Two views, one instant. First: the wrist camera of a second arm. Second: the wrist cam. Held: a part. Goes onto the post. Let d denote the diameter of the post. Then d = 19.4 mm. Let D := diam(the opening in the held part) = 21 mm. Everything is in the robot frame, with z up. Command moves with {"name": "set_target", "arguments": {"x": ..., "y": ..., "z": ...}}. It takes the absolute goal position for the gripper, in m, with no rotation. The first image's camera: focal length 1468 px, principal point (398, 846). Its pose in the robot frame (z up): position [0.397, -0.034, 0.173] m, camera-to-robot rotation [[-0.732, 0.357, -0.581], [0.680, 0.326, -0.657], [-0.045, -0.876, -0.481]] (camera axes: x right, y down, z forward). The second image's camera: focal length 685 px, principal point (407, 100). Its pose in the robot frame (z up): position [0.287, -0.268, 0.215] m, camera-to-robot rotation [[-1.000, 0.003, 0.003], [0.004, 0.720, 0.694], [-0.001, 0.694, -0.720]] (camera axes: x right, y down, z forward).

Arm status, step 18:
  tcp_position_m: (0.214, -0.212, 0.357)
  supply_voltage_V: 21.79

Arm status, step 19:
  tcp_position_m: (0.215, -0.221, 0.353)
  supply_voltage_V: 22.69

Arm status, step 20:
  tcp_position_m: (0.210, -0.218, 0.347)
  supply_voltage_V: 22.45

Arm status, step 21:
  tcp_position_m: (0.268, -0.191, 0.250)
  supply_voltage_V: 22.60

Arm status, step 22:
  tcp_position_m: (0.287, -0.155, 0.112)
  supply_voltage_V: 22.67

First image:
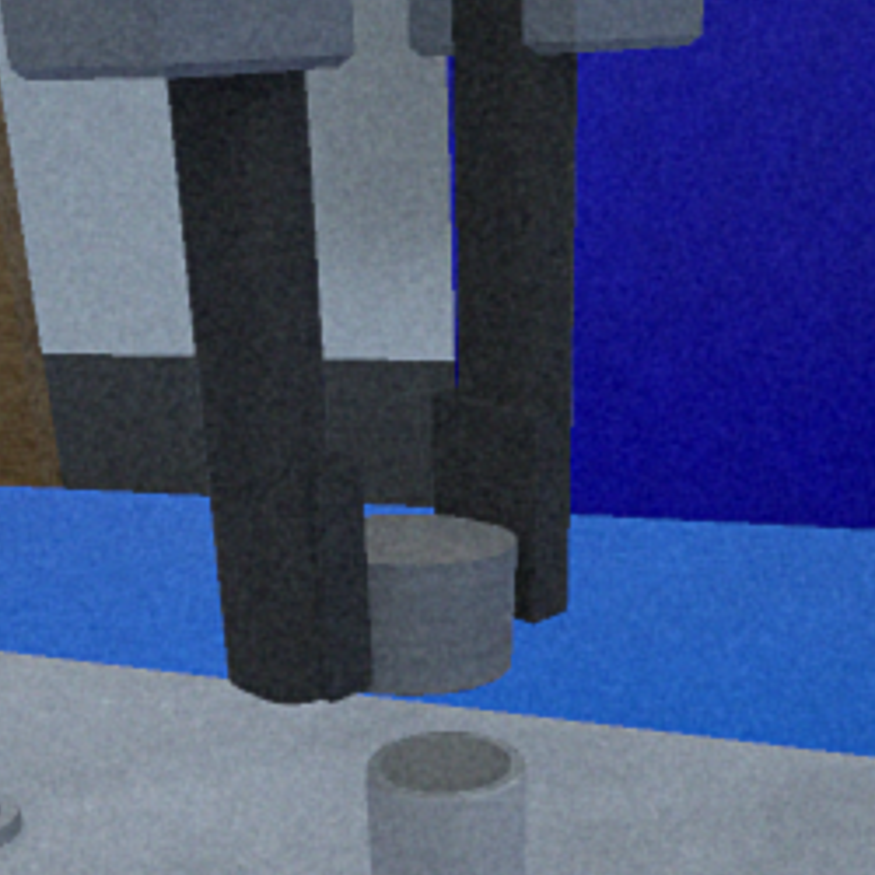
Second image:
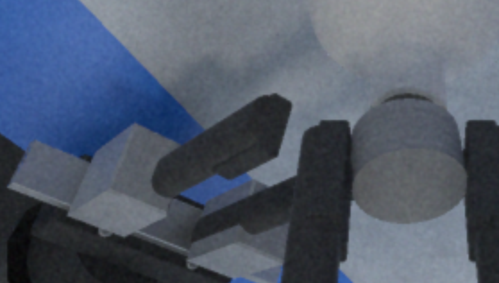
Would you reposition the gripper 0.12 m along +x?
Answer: {"name": "set_target", "arguments": {"x": 0.407, "y": -0.155, "z": 0.112}}
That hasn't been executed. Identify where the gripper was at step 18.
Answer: (0.214, -0.212, 0.357)
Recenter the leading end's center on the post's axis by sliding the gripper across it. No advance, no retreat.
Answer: {"name": "set_target", "arguments": {"x": 0.286, "y": -0.150, "z": 0.112}}
